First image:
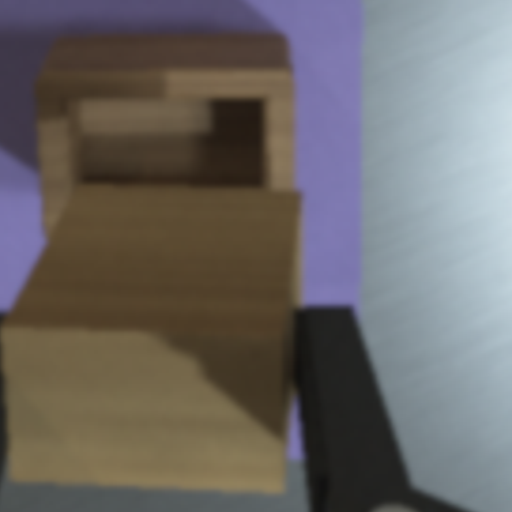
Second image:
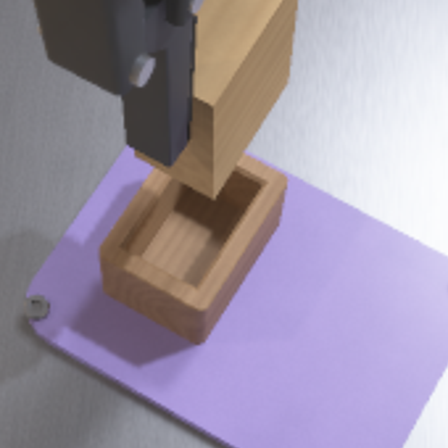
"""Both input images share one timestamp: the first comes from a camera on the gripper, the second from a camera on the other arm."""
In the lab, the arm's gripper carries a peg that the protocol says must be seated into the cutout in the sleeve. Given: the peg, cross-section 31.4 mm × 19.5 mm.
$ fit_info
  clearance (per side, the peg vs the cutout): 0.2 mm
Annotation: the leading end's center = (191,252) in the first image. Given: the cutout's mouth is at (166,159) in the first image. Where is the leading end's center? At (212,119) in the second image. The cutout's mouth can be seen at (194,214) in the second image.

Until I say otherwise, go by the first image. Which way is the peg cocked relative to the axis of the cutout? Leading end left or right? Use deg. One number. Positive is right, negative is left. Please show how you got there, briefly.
Leading end at (191,252)
30 mm back along its center line: (159,356)
If it were straight, that would be at (182,354)
The difference has a component of 22.4 px left
At about 8.34 px/mm, that's 22.4 / 8.34 = 2.7 mm
Its tail end leans asin(2.7 / 30) = 5° that way, so its leading end points right
=> 5
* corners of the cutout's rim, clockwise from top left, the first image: (66,102), (263,99), (264,214), (72,217)
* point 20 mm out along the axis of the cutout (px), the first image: (159,205)
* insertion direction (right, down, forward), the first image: [0.01, -0.28, 0.96]
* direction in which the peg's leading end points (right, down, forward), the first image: [0.10, -0.29, 0.95]
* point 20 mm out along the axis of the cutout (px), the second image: (196,174)
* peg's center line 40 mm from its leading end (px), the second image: (211,20)
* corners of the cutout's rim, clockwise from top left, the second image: (192,145), (263,183), (196,286), (123,246)
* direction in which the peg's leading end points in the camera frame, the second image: [0.04, 0.28, 0.96]
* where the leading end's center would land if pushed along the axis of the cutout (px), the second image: (207,198)
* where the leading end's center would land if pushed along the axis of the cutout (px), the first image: (199,161)
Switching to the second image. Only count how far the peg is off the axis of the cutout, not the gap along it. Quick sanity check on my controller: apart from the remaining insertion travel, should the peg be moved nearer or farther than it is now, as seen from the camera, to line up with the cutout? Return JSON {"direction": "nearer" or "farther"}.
{"direction": "nearer"}
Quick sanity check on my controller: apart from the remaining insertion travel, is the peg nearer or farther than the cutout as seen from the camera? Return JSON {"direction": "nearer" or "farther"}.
{"direction": "farther"}
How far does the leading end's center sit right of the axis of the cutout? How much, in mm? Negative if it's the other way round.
2.9
